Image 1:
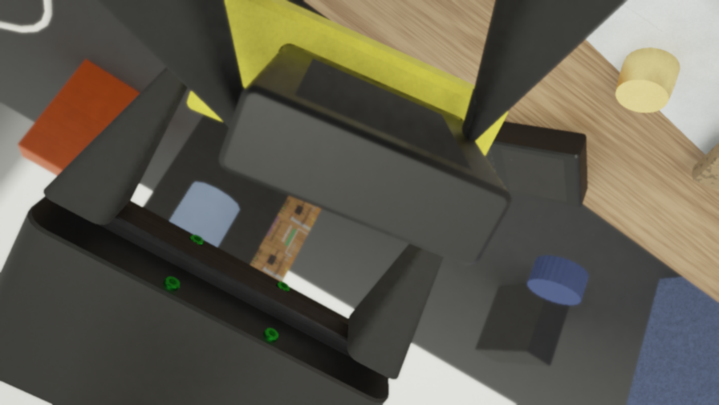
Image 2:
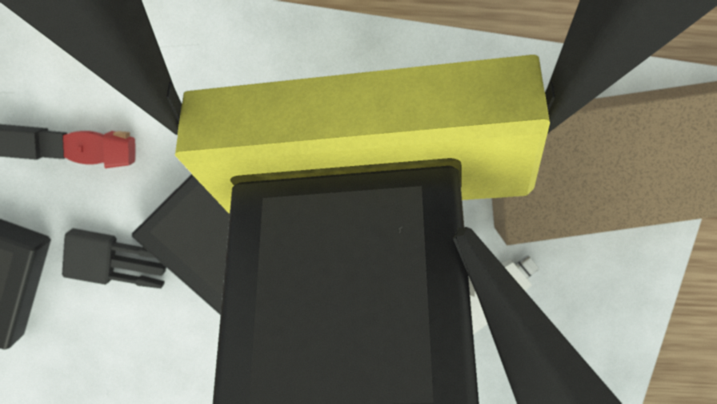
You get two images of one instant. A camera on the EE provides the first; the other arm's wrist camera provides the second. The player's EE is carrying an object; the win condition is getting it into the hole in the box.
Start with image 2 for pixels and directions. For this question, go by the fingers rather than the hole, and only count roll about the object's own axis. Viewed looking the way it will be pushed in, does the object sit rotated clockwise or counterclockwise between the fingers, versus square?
clockwise
